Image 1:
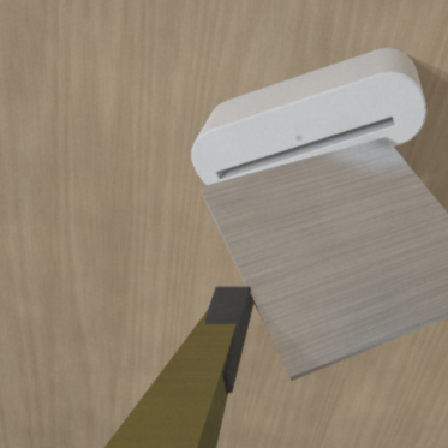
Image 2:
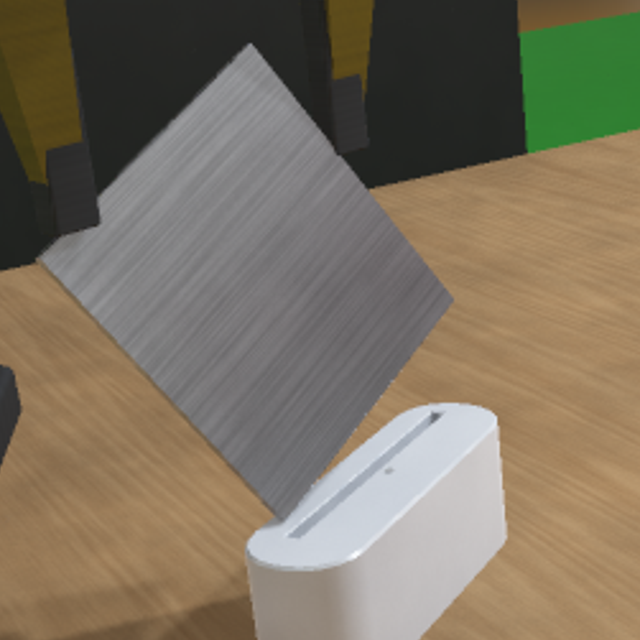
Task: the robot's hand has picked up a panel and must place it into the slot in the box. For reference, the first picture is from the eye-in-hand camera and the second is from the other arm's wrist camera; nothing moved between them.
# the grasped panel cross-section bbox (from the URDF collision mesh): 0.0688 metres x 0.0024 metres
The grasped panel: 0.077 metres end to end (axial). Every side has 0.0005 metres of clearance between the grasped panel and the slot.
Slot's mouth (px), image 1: (303, 149)
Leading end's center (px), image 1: (297, 162)
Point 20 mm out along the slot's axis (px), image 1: (298, 173)
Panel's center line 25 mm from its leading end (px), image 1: (328, 209)
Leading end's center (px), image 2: (371, 405)
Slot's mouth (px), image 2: (370, 469)
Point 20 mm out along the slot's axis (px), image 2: (361, 388)
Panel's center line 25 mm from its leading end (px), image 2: (303, 326)
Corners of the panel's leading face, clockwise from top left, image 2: (447, 302), (454, 302), (287, 519), (280, 519)
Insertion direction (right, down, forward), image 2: [0.08, 0.94, 0.33]
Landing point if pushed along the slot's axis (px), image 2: (378, 470)
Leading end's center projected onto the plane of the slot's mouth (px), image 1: (301, 144)
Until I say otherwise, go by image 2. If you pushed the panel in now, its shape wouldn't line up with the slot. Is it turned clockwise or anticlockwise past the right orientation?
It's turned clockwise past it.
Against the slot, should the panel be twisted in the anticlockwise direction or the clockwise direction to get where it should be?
anticlockwise
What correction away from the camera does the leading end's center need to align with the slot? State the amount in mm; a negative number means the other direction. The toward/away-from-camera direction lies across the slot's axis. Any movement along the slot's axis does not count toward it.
1
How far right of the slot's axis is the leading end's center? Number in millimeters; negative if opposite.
2
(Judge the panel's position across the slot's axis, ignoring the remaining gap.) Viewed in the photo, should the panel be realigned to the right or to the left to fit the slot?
Left
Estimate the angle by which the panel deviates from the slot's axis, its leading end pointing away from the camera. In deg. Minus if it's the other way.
6
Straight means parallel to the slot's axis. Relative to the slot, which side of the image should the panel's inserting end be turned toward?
Left
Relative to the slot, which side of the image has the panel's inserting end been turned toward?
Right
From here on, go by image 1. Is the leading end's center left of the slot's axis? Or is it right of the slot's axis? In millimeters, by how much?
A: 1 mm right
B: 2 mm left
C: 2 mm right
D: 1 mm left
D
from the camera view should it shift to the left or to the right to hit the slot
to the right
